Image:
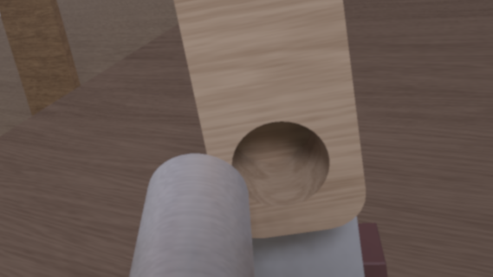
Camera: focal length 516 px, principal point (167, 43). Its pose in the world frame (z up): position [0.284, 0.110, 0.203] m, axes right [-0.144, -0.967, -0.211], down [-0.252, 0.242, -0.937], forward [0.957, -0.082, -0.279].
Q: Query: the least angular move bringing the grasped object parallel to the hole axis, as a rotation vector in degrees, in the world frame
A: [1, 4, 3]
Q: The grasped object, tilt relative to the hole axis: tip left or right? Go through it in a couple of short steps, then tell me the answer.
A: Tip at (198, 191)
20 mm back along its center line: (194, 249)
If it were straight, that would be at (197, 244)
The difference has a component of 4.1 px left
At about 4.59 px/mm, that's 4.1 / 4.59 = 0.9 mm
Its rear end leans asin(0.9 / 20) = 3° that way, so its tip points right
Answer: Right
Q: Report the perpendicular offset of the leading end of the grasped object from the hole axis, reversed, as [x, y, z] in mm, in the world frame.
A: [-4.6, -21.4, -1.9]
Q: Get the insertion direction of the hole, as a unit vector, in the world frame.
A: [0.98, -0.21, 0.00]
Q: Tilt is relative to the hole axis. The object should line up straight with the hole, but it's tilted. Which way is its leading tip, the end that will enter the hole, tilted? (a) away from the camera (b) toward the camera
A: b
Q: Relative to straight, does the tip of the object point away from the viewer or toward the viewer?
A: toward
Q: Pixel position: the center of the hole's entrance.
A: (280, 165)
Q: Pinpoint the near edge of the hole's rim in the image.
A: (275, 121)
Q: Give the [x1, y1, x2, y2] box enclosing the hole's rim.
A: [231, 121, 329, 206]
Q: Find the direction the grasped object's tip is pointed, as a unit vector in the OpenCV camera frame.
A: [0.10, -0.37, 0.93]
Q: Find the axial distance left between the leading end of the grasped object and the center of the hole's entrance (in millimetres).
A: 9.4 mm
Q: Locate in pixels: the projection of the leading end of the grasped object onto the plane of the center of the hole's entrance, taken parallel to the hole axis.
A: (198, 171)
